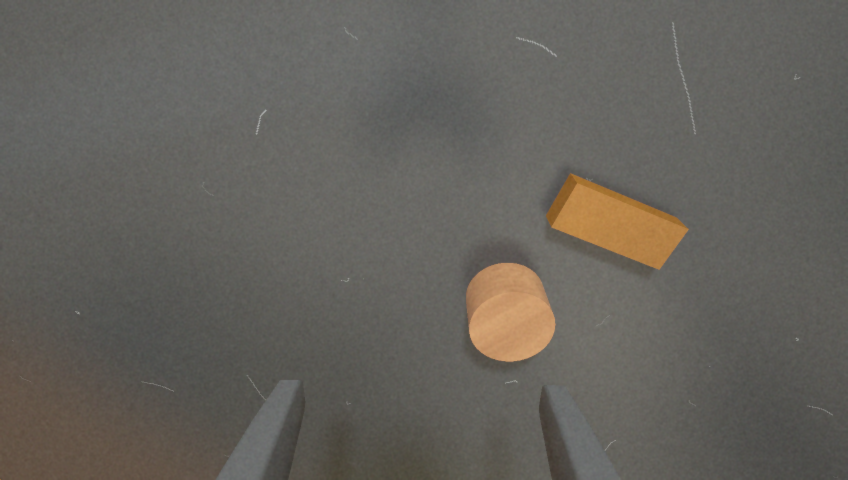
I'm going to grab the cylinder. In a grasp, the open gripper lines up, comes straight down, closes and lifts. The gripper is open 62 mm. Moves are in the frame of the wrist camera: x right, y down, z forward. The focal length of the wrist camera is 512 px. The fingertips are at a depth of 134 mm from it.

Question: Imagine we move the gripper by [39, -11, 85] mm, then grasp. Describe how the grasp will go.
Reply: It's held firmly, and lifts cleanly.

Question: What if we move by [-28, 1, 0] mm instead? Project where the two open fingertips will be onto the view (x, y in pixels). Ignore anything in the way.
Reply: [198, 395] and [434, 399]

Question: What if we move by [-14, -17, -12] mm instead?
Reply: [232, 337] and [492, 342]

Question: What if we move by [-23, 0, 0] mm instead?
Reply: [218, 390] and [454, 395]

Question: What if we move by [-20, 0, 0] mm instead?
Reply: [227, 392] and [463, 397]

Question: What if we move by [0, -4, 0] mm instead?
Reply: [304, 376] and [540, 380]

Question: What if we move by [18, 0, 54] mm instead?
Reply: [387, 348] and [555, 352]

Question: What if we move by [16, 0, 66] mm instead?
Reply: [385, 342] and [543, 345]
